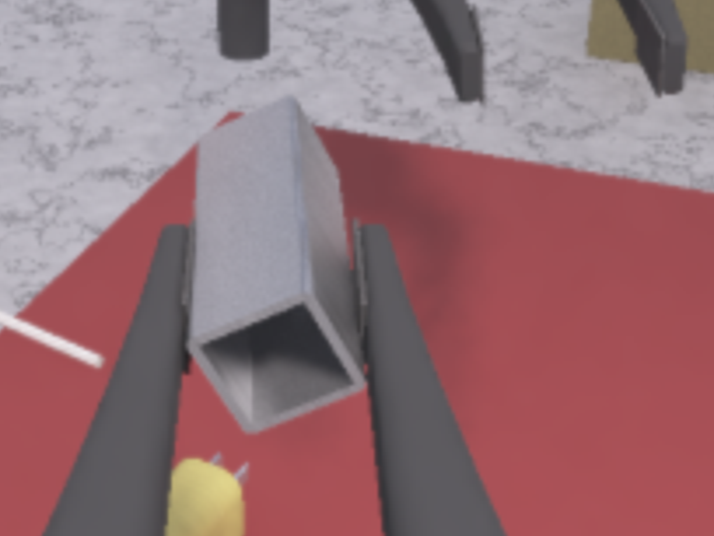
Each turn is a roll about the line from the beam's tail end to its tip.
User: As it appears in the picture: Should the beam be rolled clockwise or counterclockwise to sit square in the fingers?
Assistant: clockwise

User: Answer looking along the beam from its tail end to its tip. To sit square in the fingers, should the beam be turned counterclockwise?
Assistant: no

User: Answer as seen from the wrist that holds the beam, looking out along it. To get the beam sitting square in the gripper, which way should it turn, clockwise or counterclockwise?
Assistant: clockwise

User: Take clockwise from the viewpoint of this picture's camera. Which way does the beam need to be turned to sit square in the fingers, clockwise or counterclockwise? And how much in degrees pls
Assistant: 27 degrees clockwise
